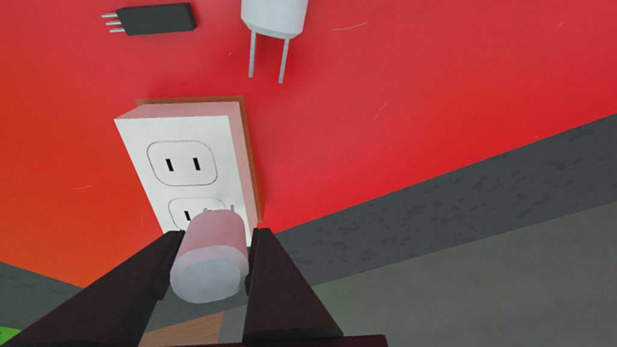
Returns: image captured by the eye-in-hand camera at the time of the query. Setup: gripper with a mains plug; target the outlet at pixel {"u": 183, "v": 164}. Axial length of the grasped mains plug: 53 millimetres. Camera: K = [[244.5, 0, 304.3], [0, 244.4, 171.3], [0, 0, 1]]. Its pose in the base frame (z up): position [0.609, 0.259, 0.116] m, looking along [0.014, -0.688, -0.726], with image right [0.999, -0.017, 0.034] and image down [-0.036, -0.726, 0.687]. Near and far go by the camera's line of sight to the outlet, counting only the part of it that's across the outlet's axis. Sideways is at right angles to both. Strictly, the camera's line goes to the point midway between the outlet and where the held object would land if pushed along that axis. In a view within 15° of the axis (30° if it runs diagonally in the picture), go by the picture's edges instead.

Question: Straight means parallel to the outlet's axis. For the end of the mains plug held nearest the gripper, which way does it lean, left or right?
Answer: right

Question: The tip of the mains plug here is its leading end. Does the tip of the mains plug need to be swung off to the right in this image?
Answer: Yes.
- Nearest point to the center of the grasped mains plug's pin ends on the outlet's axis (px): (178, 170)

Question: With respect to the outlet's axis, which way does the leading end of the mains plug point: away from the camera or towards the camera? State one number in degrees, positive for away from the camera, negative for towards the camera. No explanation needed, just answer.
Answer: 21

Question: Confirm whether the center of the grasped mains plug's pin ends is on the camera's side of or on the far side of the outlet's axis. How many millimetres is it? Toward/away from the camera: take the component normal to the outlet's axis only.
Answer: Far side, 12.0 mm
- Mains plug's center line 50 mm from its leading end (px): (211, 273)

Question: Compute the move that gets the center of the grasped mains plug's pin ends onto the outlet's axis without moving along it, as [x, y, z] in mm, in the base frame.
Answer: [-13.8, 24.2, -5.4]
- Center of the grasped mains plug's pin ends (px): (219, 211)
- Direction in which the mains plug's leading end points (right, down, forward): [-0.27, -0.24, 0.93]

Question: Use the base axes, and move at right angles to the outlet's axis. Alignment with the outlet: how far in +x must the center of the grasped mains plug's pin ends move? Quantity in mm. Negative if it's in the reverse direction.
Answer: -13.8
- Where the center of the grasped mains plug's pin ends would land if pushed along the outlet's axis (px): (222, 204)

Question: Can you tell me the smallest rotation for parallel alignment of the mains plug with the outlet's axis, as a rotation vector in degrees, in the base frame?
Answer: [16, -14, 3]
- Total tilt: 21°
